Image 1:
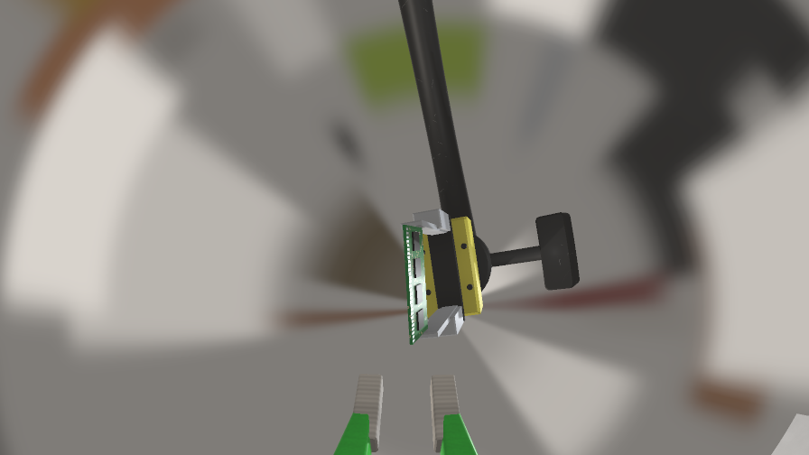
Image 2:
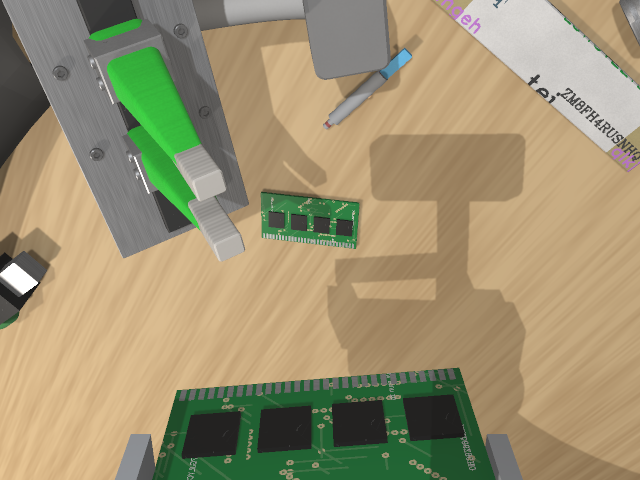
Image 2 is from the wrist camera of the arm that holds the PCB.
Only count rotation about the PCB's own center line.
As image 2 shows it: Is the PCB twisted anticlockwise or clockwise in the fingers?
anticlockwise
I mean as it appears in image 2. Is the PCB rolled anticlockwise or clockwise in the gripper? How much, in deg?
anticlockwise, 5 degrees
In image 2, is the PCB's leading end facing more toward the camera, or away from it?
away
